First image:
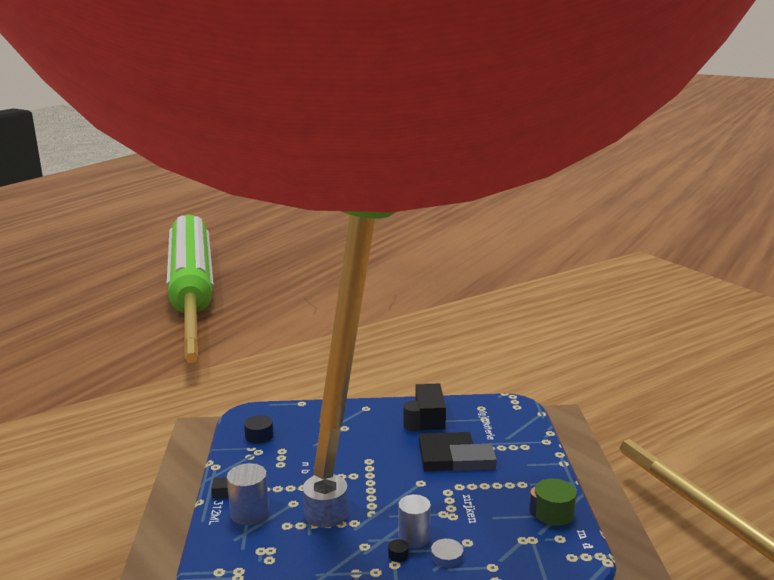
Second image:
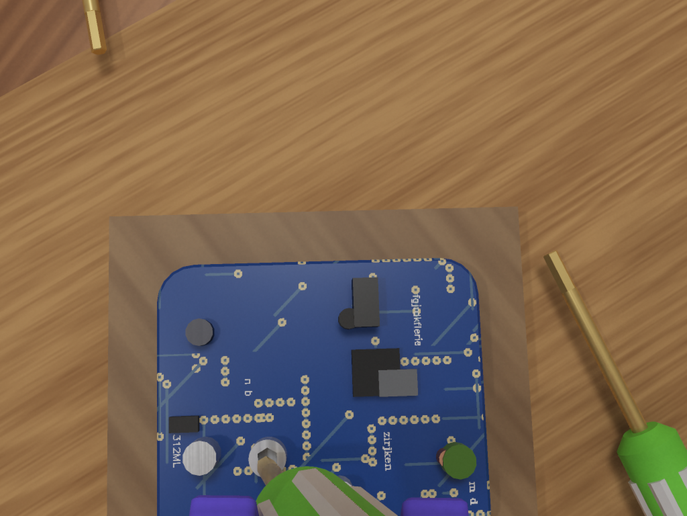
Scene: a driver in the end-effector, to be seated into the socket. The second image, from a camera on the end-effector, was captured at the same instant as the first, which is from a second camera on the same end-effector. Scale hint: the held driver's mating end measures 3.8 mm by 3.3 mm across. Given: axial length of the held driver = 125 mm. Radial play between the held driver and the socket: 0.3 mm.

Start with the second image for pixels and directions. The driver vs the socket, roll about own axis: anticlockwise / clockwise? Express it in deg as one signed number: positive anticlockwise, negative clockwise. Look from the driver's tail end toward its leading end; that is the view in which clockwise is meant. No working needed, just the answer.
-2
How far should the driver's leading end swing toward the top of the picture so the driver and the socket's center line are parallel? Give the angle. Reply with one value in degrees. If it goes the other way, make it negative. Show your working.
Leading end at (265, 465)
30 mm back along its center line: (285, 494)
If it were straight, that would be at (254, 494)
The difference has a component of 0.7 px toward the bottom of the picture
At about 6.63 px/mm, that's 0.7 / 6.63 = 0.1 mm
Its tail end leans asin(0.1 / 30) = 0° that way
=> 0
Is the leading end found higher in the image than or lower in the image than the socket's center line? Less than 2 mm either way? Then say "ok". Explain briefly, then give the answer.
Leading end at (265, 465), socket at (267, 458)
Gap along the axis ≈ 3.2 mm
Pushed straight in, it lands at (266, 463)
Its miss has a component of 4.4 px toward the bottom of the picture
Scale that way ≈ 5.12 px/mm
Offset = 4.4 / 5.12 = 0.9 mm
=> ok
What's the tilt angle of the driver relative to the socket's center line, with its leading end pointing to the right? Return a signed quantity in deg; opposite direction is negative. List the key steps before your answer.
Leading end at (265, 465)
30 mm back along its center line: (285, 494)
If it were straight, that would be at (254, 494)
The difference has a component of 31.5 px to the right
At about 6.42 px/mm, that's 31.5 / 6.42 = 4.9 mm
Its tail end leans asin(4.9 / 30) = 9° that way, so its leading end points to the left
=> -9
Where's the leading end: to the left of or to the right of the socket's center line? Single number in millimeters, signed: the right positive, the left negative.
-0.1
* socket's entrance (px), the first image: (325, 486)
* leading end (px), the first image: (323, 473)
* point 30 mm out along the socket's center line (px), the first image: (318, 325)
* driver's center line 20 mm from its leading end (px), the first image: (339, 368)
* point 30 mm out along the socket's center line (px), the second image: (256, 485)
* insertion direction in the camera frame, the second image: [-0.04, 0.13, 0.99]
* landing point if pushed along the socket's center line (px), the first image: (324, 489)
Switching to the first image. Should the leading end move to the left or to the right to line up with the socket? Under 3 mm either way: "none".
none
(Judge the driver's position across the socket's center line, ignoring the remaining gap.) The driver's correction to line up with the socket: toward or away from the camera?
Away
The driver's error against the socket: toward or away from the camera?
Toward
